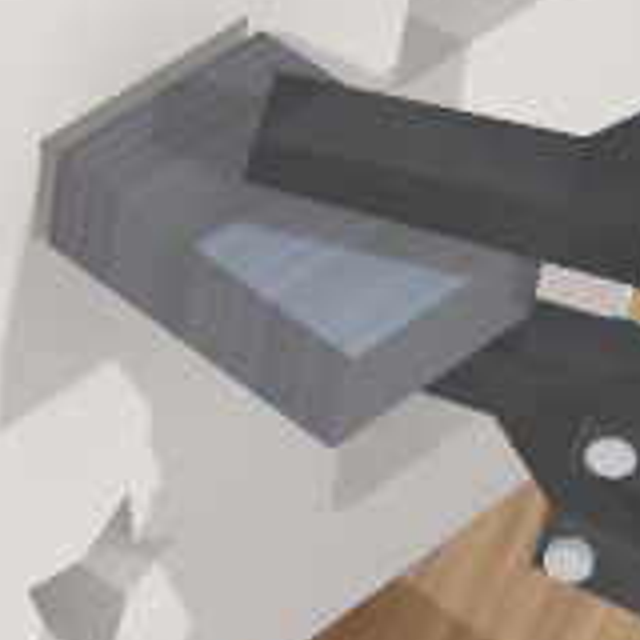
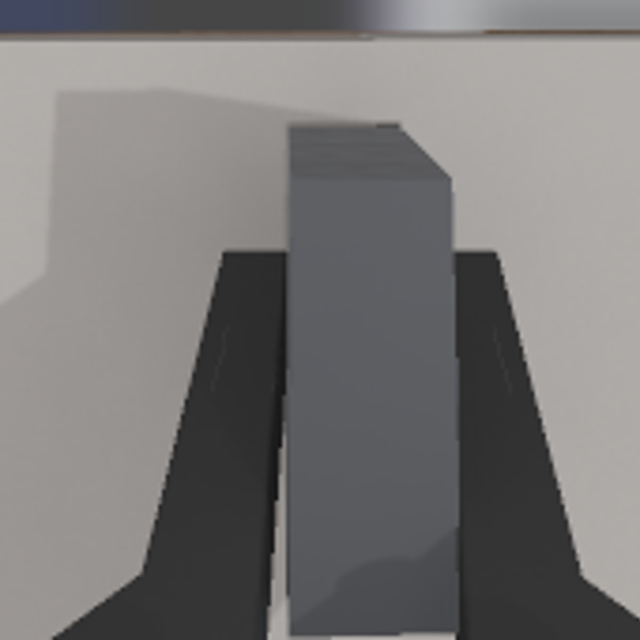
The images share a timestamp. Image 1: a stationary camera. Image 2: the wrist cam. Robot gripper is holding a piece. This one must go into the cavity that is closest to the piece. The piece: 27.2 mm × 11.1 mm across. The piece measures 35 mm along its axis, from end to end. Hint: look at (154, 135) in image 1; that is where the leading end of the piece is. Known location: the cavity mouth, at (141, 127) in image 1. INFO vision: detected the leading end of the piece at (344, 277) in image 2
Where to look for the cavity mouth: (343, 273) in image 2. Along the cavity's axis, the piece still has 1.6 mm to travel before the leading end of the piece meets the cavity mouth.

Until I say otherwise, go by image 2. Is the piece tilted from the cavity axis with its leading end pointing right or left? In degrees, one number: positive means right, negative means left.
+3
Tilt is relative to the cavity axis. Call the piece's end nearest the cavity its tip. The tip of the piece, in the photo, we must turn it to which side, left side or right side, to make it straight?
left
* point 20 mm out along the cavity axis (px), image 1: (303, 228)
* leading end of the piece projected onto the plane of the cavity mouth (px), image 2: (343, 273)
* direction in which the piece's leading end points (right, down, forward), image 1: [-0.66, -0.57, 0.49]
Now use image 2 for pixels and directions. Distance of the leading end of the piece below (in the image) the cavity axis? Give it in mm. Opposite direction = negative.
0
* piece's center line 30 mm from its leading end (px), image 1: (398, 304)
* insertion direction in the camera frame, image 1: [-0.67, -0.53, 0.53]
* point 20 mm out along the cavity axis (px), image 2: (369, 329)
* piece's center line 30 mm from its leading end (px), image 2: (367, 373)
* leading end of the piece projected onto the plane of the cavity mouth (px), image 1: (141, 127)
